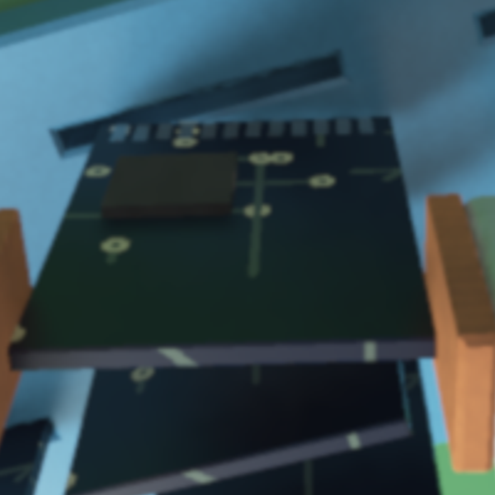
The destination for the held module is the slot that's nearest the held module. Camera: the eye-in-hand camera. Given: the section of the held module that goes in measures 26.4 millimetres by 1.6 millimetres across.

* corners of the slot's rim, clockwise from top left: (55, 131), (336, 55), (343, 78), (64, 153)
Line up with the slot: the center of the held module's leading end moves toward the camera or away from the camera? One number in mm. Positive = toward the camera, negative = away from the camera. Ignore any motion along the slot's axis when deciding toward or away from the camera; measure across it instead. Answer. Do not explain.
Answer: 0.8
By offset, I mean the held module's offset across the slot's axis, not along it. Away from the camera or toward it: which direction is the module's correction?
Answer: Toward the camera.
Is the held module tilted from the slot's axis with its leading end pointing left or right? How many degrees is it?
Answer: right, 1 degree
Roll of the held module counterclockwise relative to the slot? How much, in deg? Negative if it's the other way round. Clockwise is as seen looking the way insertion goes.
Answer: -14
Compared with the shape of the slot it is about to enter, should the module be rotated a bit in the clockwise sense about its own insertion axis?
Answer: No
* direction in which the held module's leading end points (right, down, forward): [0.00, -0.40, 0.92]
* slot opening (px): (197, 105)
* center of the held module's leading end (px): (246, 128)
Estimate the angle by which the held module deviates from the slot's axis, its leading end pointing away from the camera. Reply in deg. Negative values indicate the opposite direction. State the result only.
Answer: 3
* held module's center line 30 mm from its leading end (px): (229, 291)
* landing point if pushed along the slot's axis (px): (246, 120)
